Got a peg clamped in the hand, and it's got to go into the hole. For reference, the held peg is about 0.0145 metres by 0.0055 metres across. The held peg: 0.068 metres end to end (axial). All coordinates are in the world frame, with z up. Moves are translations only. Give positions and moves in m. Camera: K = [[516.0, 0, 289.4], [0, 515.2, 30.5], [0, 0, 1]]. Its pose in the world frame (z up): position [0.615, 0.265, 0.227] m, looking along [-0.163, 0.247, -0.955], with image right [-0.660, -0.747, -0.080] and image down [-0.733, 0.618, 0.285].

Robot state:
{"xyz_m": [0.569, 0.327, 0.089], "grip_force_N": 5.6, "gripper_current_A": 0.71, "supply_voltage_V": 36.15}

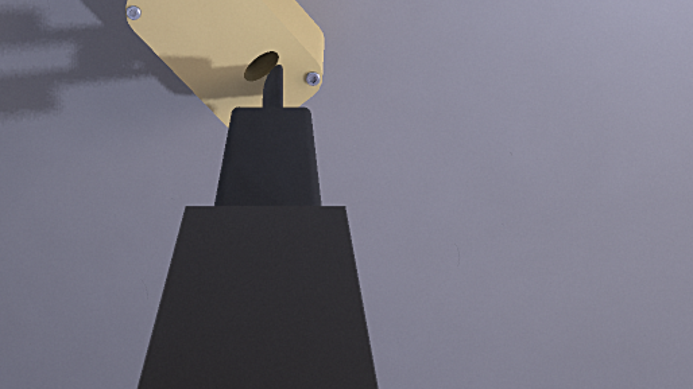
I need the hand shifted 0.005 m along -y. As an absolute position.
[0.569, 0.322, 0.089]
